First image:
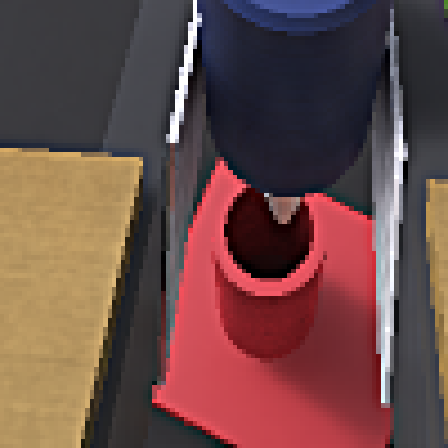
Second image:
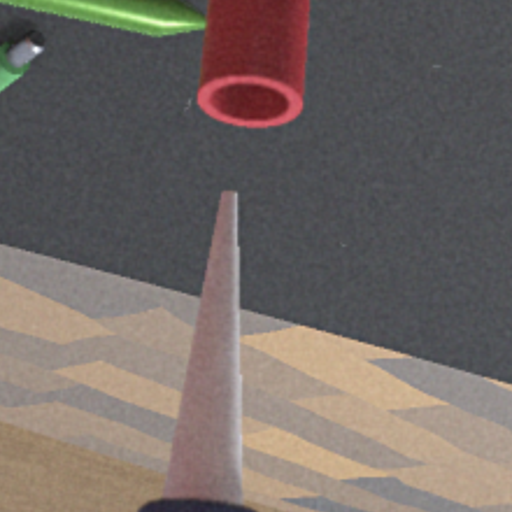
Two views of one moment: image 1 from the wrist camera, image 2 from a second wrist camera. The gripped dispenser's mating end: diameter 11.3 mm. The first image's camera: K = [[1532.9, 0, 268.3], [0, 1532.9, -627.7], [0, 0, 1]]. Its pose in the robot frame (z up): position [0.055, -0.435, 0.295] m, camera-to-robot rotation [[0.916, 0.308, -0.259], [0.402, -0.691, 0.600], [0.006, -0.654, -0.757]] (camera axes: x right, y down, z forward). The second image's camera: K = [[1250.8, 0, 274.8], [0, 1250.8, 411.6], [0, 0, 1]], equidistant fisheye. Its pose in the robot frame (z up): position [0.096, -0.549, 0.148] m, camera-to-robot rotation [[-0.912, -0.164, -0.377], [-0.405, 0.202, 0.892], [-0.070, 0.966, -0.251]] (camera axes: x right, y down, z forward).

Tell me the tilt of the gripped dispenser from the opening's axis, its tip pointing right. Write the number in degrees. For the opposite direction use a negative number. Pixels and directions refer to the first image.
0

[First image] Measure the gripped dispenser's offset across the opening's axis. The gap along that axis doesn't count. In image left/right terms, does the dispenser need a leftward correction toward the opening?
Yes

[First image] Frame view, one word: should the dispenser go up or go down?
up
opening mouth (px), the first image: [269, 229]
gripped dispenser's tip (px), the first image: [282, 213]
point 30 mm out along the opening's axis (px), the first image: [270, 174]
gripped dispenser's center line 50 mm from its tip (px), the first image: [289, 100]
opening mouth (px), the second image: [249, 102]
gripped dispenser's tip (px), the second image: [229, 193]
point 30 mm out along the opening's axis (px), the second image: [233, 284]
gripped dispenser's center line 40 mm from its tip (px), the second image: [206, 459]
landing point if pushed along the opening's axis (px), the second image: [238, 97]
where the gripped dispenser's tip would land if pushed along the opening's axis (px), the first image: [281, 242]

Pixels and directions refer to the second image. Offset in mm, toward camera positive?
1.4 mm

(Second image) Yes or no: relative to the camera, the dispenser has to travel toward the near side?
No
